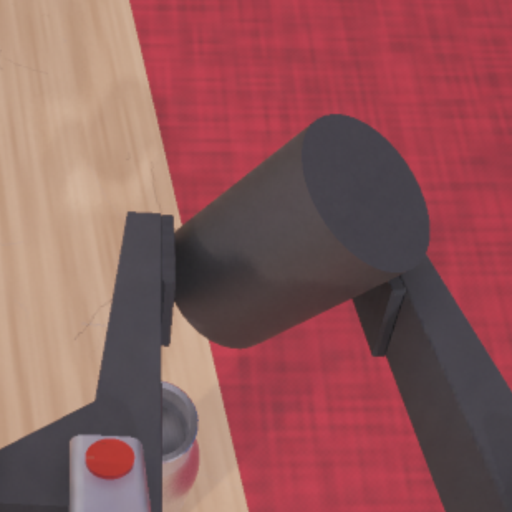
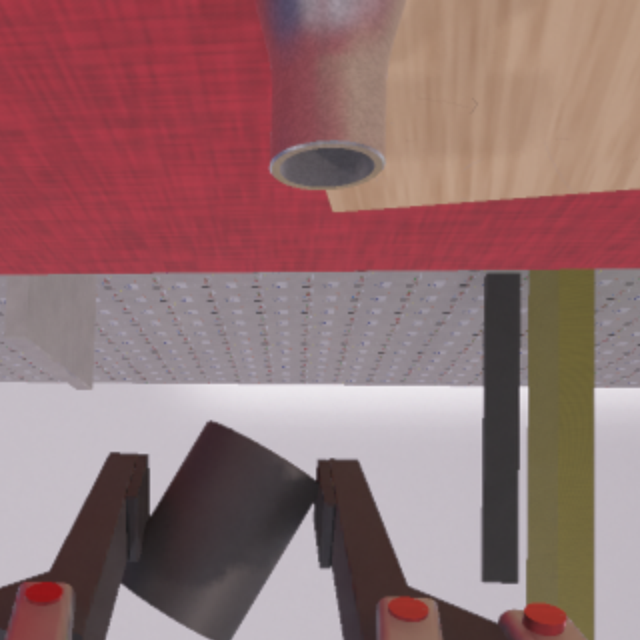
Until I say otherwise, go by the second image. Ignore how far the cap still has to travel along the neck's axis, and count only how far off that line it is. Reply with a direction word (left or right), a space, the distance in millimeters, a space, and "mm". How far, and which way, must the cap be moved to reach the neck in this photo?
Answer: right 8.8 mm

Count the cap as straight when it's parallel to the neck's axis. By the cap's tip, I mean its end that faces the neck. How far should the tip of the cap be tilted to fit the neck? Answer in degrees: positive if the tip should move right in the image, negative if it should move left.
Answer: -29°

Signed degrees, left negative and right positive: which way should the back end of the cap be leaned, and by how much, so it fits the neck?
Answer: +29°

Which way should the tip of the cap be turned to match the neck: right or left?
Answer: Left

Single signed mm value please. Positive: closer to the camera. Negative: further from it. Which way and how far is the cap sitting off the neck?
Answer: -9.8
